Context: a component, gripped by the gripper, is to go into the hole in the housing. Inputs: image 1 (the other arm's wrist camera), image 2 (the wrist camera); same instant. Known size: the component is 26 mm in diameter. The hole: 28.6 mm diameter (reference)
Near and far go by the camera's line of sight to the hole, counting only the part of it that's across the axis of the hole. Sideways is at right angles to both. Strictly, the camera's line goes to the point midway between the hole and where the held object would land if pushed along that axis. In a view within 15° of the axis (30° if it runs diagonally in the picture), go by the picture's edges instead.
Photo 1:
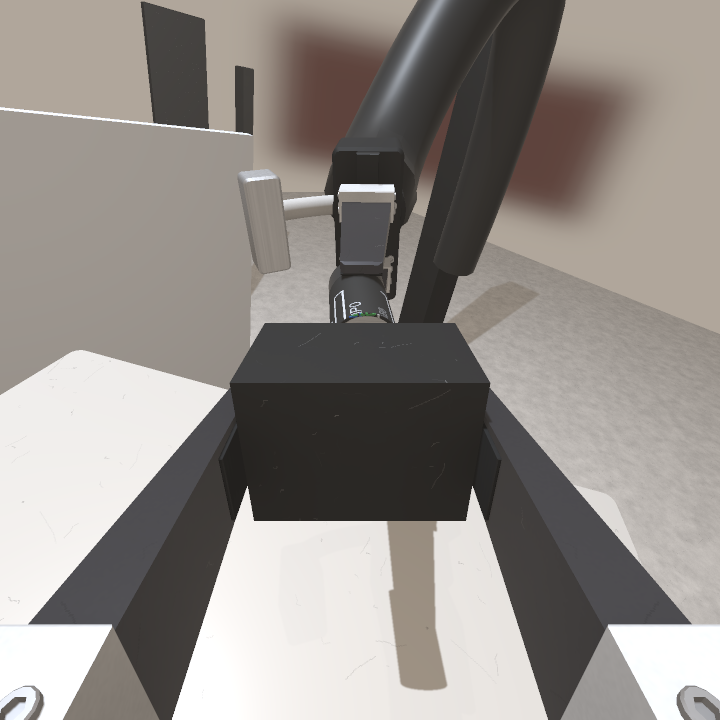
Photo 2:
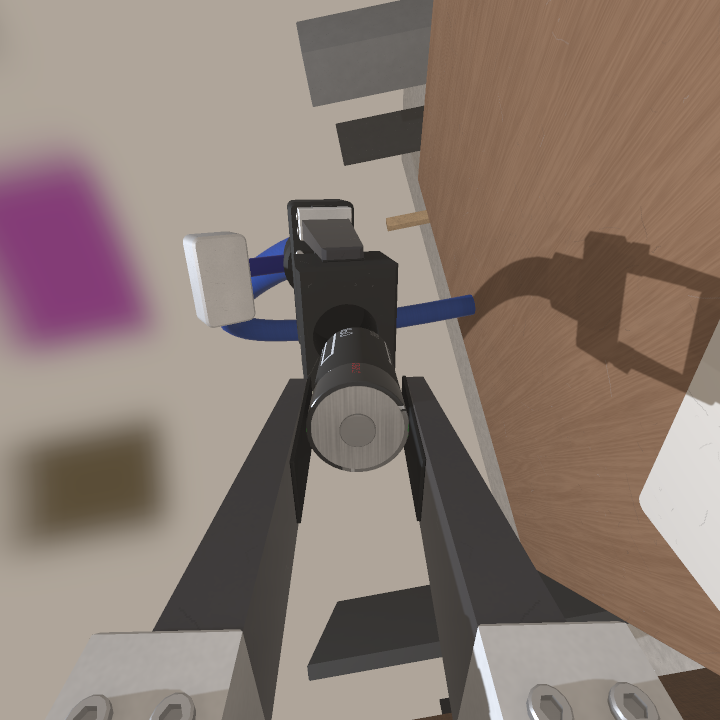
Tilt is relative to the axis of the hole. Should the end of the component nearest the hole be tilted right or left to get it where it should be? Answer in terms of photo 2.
left

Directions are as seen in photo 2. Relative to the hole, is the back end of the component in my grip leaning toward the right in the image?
No

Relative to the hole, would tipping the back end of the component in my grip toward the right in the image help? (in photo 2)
Yes

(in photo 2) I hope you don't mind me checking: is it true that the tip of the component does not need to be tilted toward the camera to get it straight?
No
